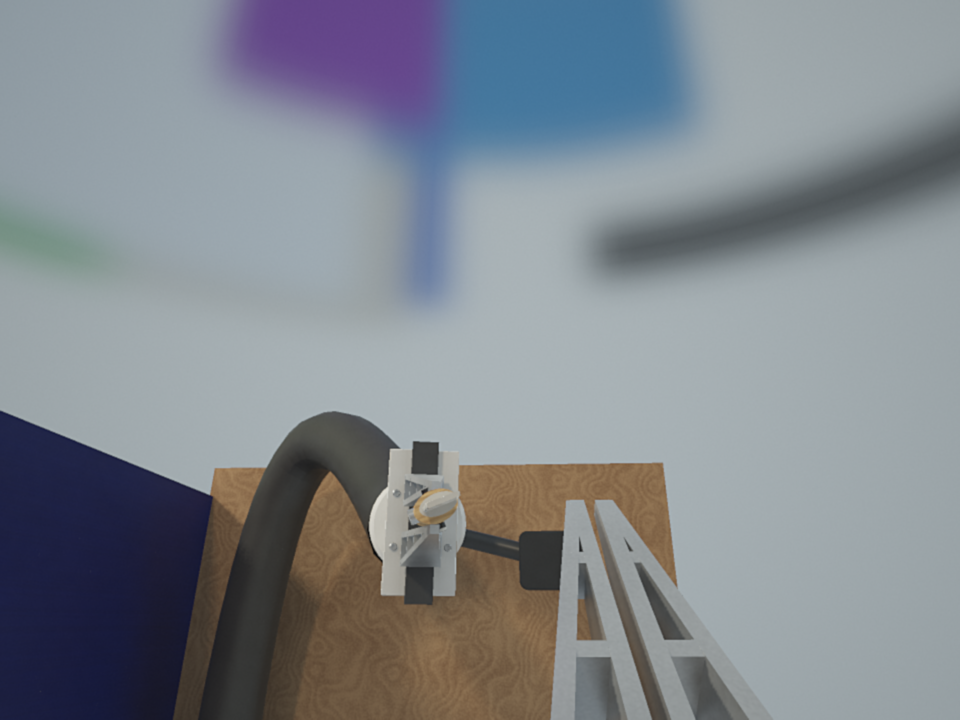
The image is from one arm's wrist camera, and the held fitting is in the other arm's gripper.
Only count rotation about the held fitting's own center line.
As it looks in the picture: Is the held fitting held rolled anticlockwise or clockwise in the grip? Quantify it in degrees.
anticlockwise, 23°

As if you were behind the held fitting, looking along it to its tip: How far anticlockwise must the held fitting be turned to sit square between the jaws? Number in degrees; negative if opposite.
23
